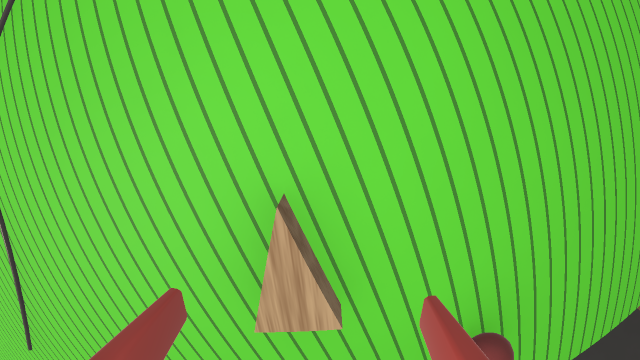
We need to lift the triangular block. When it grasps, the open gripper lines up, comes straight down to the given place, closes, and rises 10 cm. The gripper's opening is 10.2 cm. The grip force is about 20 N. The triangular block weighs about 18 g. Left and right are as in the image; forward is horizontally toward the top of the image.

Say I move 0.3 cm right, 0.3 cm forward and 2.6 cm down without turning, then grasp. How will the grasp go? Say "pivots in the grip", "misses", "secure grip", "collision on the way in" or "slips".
secure grip
